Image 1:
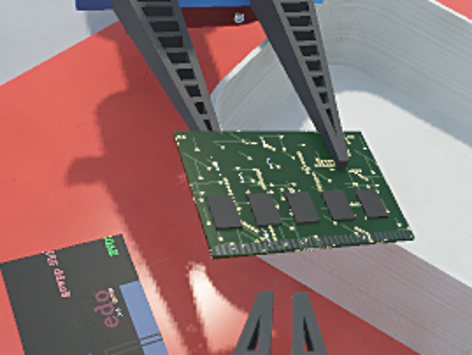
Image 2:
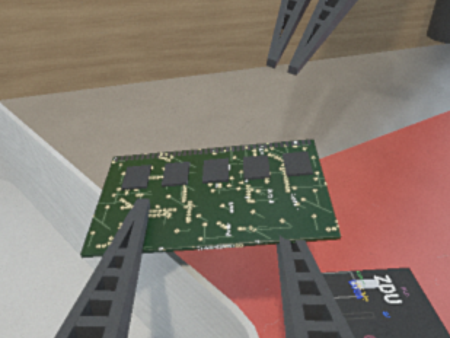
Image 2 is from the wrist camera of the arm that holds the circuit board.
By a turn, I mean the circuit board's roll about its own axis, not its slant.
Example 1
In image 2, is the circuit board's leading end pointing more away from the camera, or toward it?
away
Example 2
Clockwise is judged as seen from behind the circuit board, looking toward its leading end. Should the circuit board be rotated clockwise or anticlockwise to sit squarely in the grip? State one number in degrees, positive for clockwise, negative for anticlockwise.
+7.3
